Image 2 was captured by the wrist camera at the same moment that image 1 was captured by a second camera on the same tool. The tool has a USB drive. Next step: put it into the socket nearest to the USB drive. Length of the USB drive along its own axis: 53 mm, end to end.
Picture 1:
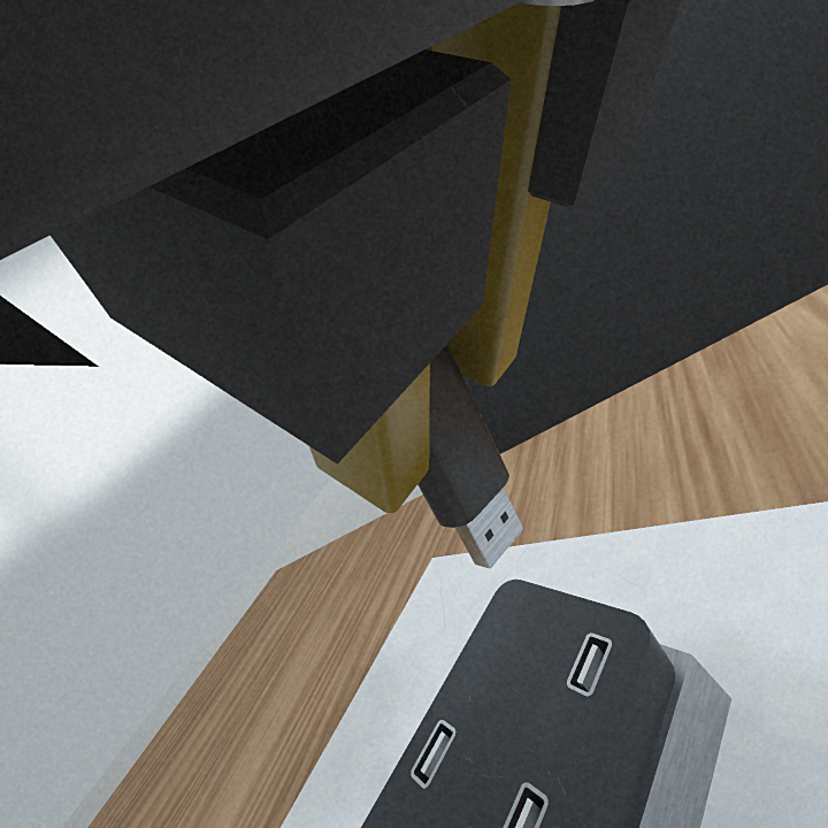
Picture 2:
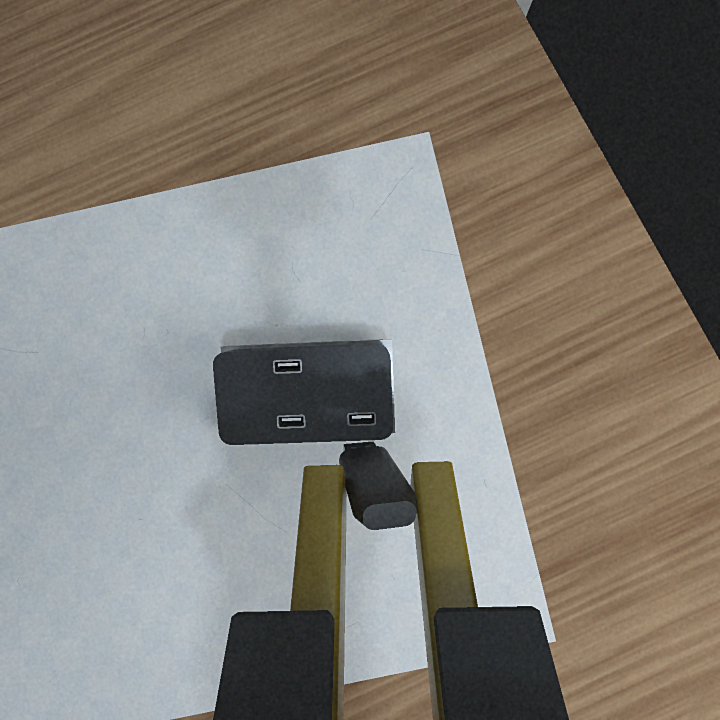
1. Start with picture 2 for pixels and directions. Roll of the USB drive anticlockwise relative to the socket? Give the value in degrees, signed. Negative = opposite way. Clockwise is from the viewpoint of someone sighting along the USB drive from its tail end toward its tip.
0

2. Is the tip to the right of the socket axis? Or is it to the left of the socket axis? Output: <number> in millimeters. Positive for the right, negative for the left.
0.0

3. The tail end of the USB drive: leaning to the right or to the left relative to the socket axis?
right

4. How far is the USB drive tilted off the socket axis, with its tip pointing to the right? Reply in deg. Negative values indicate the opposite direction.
-10
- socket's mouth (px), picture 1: [589, 663]
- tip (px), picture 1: [499, 546]
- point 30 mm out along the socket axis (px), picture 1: [530, 586]
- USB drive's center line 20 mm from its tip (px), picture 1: [458, 465]
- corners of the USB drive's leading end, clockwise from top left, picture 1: [507, 525], [524, 528], [491, 570], [474, 565]
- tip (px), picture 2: [358, 448]
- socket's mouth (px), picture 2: [361, 419]
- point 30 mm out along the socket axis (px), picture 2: [359, 437]
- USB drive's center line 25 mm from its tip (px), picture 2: [370, 473]
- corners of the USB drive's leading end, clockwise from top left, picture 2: [343, 443], [373, 440], [374, 452], [343, 455]
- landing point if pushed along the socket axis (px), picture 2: [361, 419]
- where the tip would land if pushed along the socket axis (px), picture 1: [589, 663]
